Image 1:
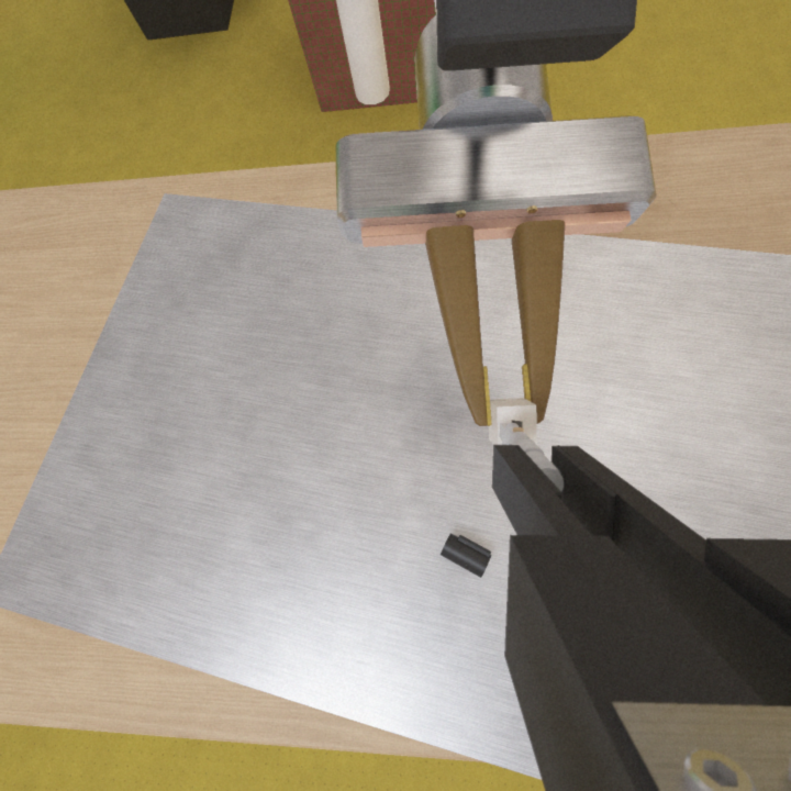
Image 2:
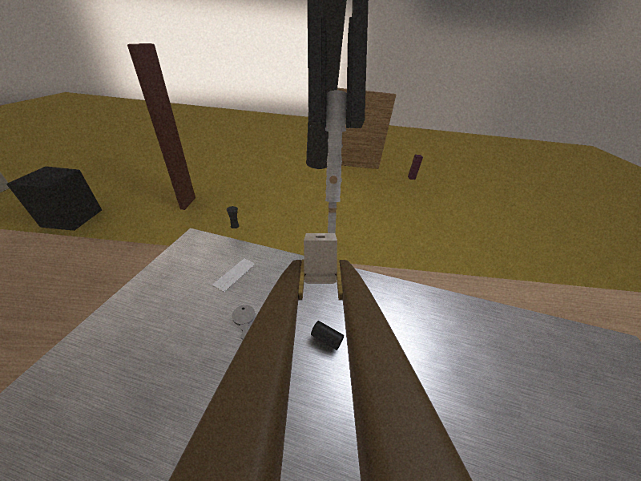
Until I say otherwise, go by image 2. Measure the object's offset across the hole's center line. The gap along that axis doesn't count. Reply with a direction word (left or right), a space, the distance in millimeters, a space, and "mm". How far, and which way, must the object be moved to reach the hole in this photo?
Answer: left 6.0 mm
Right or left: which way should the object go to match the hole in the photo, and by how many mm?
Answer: Left, 6.0 mm
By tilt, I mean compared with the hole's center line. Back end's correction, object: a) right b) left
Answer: b
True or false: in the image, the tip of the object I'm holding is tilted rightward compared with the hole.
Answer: False
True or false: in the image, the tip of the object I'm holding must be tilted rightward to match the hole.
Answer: True
